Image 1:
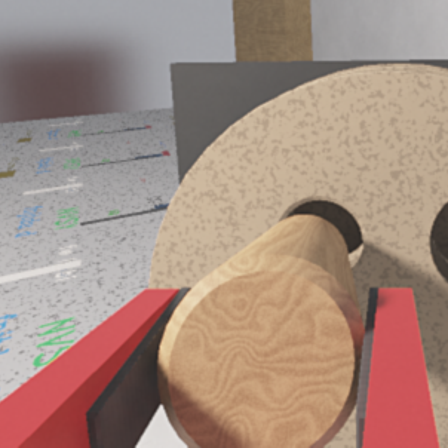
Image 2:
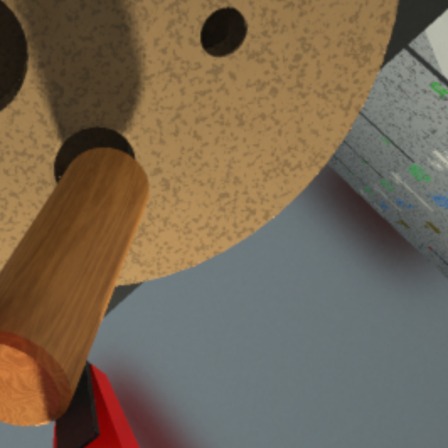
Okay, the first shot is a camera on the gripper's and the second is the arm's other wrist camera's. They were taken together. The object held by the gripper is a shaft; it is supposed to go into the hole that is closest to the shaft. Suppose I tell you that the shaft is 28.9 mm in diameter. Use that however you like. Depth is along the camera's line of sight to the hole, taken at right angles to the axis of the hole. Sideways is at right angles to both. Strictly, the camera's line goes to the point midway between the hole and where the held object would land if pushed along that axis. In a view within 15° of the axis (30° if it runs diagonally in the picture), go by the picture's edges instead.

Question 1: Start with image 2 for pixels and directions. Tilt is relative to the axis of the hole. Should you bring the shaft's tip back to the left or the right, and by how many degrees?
The left, 21°
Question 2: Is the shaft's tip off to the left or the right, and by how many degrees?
The right, 21°
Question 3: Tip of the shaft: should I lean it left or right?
Left.
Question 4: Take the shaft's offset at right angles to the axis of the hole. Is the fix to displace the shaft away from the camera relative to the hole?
No
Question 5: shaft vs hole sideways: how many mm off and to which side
2.2 mm, right
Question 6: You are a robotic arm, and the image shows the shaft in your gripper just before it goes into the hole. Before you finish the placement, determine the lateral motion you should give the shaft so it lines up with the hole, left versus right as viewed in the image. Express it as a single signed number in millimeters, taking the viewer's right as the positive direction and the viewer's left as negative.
-2.2 mm
